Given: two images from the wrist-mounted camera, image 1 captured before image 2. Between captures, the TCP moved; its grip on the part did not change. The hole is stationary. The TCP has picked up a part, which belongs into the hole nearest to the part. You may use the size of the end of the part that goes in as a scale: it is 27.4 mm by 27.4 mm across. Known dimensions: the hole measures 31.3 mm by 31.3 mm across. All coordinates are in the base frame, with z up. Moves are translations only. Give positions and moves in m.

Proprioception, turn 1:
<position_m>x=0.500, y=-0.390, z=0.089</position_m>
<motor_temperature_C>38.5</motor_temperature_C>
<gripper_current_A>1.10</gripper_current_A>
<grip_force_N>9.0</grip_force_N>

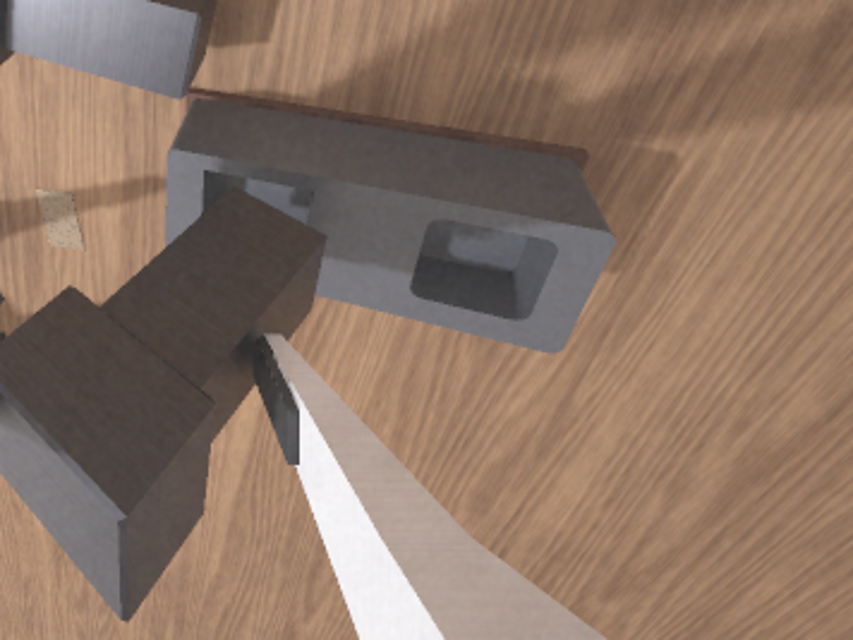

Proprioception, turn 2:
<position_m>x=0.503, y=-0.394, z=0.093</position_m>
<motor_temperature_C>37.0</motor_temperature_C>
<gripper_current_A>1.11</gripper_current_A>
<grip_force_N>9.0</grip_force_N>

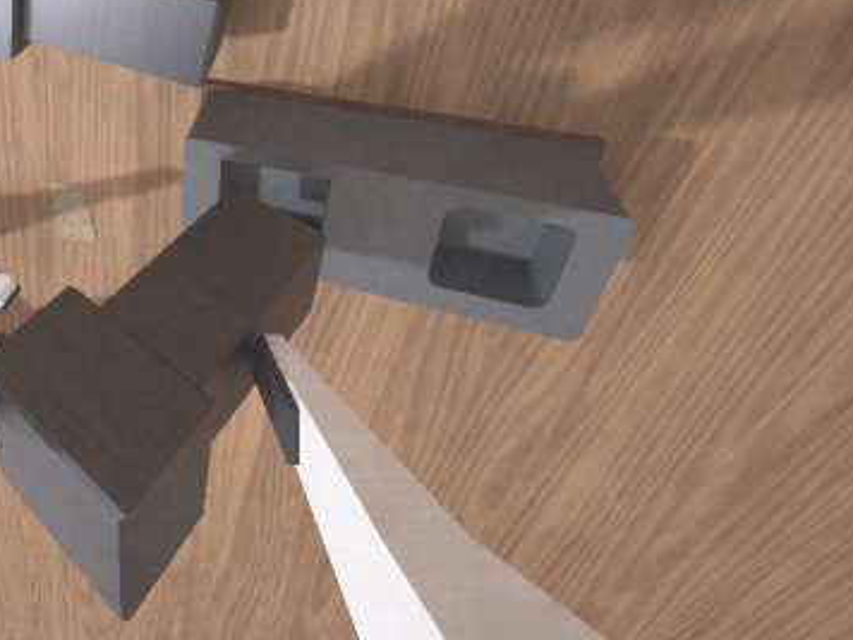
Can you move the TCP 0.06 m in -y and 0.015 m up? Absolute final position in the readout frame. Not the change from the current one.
x=0.503, y=-0.454, z=0.108

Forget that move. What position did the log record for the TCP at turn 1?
x=0.500, y=-0.390, z=0.089
